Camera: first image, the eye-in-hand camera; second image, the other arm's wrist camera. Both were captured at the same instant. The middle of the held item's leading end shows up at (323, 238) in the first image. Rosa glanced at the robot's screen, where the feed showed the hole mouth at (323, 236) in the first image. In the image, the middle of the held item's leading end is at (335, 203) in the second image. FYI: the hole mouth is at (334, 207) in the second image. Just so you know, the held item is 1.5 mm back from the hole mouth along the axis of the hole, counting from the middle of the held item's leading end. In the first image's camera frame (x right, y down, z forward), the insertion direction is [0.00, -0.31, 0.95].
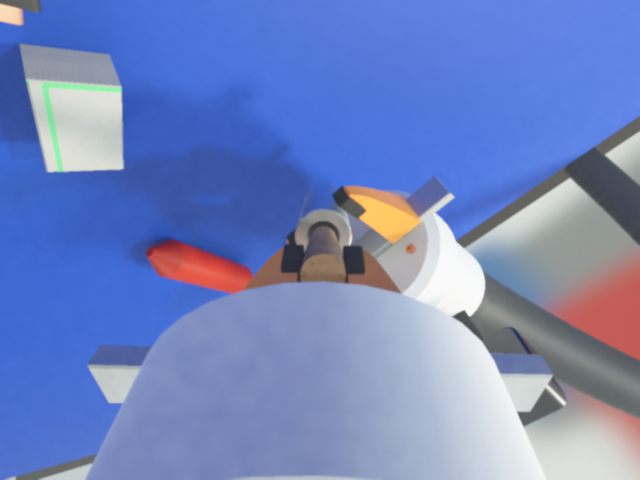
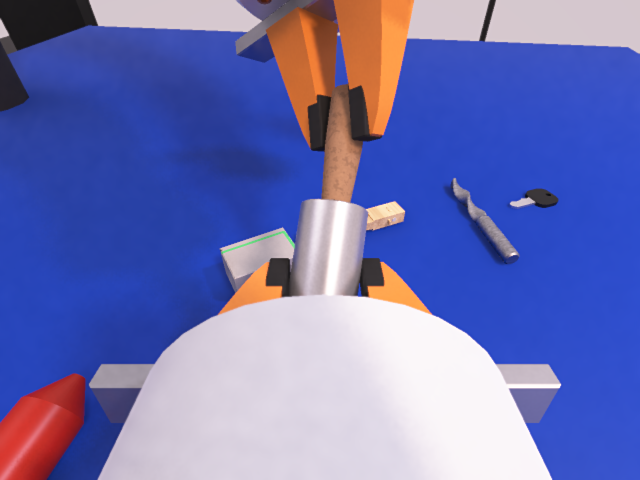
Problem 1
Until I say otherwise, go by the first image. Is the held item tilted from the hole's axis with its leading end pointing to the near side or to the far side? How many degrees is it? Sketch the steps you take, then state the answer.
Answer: If it were straight, the held item would be seen about 17° from end-on
It's seen about 17° from end-on
Its rear end leans 17 - 17 = 0°
Answer: 0°
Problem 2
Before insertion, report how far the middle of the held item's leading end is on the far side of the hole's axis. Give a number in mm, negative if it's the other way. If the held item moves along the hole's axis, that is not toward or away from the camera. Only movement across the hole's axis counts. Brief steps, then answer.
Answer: The first image: leading end at (323, 238), hole at (323, 236)
The second image: leading end at (335, 203), hole at (334, 207)
Let g be the gap along the axis, d the offset away from the first image's camera, and s the offset to the right in the first image
s ≈ 0.1 mm
In the first image it looks 0.4 mm out along the axis: 0.29 g + 0.96 d = 0.4
In the second image it looks 1.5 mm out along the axis: 0.98 g + 0.15 d + 0.16 s = 1.5
Solving: g = 1.5 mm, d = 0.0 mm
Answer: 0.0
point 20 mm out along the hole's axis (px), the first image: (322, 254)
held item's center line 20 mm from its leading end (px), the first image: (323, 255)
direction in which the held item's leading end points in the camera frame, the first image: [0.00, -0.30, 0.95]
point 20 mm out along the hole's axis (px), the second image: (342, 148)
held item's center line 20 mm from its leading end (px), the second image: (343, 144)
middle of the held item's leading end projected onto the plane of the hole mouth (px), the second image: (334, 207)
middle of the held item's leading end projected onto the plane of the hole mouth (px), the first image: (323, 236)
